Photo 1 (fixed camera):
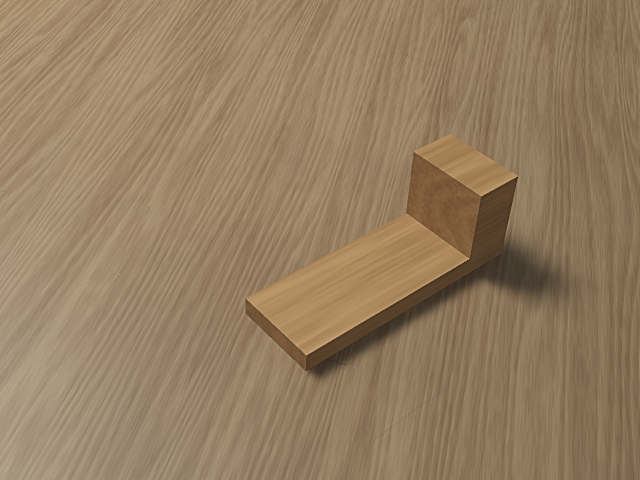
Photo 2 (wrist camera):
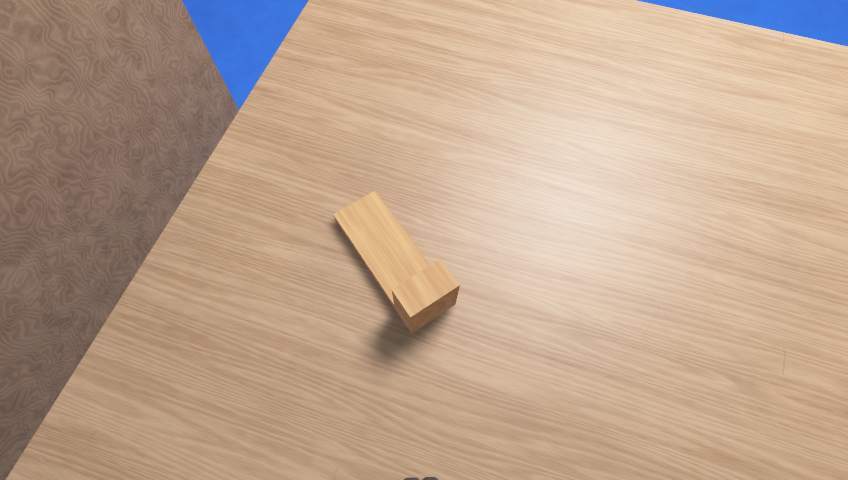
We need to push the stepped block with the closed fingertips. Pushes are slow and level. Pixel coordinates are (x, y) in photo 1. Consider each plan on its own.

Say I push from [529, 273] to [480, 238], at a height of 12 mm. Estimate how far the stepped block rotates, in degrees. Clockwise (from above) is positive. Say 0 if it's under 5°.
-8

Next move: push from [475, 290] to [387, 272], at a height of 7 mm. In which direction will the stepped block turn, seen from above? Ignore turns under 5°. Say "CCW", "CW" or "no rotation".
CW

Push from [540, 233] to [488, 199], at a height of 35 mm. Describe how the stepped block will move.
It slides, and turns counterclockwise by about 10° (seen from above).

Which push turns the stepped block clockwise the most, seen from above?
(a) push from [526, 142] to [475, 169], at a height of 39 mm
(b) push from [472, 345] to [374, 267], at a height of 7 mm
(b)

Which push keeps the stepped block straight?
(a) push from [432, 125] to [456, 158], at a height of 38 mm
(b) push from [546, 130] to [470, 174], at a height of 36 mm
(b)
